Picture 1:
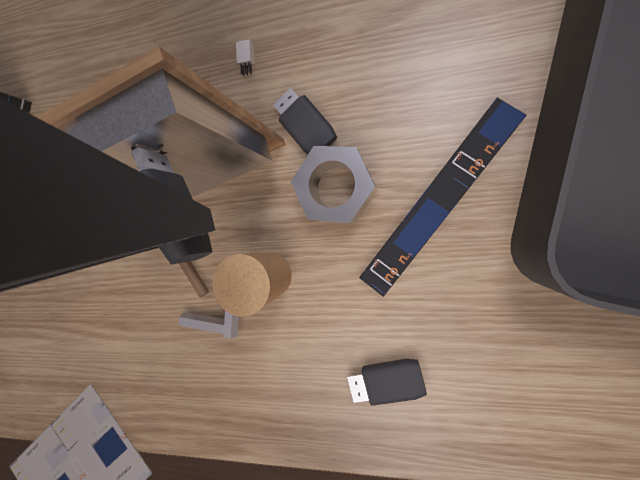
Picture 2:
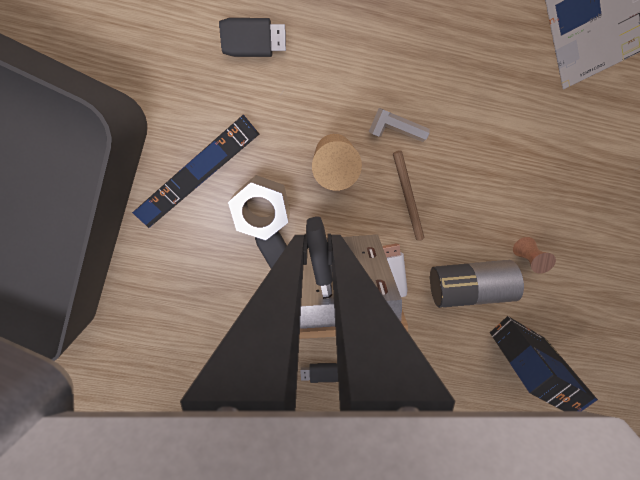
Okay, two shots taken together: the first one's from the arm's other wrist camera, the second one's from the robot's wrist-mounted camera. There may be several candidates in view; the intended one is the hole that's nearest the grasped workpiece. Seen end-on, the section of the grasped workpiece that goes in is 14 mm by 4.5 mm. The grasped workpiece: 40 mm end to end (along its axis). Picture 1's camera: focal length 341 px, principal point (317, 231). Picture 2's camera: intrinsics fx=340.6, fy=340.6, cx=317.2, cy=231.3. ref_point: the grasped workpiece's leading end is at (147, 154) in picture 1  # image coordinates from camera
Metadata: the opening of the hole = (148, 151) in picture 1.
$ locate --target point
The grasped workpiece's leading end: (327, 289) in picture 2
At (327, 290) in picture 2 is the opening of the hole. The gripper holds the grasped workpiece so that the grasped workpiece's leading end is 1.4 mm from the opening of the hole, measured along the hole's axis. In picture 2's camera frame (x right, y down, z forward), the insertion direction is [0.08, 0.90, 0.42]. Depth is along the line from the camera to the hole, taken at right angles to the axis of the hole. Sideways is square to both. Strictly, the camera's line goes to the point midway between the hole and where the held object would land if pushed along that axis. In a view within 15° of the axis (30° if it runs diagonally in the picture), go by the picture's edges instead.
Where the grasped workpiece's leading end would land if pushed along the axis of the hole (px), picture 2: (327, 291)
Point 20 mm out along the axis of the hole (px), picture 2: (324, 258)
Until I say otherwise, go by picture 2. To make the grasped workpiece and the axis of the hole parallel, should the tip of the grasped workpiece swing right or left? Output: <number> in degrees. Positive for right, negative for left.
-6
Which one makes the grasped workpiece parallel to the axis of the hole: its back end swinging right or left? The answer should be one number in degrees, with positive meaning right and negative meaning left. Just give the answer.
6
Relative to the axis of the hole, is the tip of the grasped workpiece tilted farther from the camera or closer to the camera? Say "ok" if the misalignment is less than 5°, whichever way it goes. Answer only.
ok
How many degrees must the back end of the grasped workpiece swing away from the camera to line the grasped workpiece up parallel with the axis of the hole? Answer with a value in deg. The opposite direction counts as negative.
-1
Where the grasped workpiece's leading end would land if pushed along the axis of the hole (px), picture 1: (146, 150)
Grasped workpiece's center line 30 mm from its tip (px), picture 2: (317, 240)
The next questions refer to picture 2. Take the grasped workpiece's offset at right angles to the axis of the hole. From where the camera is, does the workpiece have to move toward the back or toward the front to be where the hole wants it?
back
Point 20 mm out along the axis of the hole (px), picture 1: (165, 204)
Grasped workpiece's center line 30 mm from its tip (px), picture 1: (181, 232)
